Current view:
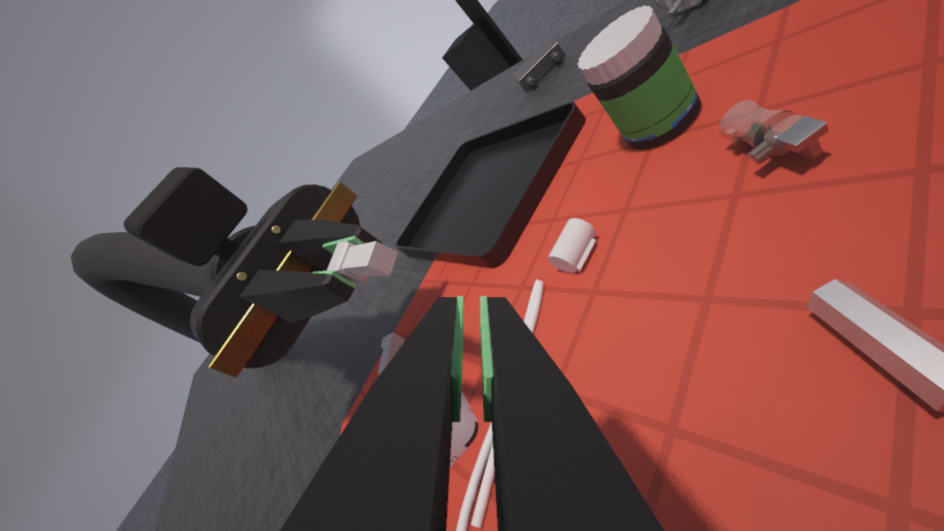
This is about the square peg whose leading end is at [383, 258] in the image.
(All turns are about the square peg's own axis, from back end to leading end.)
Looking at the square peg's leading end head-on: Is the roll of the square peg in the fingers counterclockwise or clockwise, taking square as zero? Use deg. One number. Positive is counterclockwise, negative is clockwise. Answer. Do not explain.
11
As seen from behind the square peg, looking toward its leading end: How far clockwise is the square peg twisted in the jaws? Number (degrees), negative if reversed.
11
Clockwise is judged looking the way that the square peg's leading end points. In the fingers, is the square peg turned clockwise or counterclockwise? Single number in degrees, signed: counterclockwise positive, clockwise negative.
-11
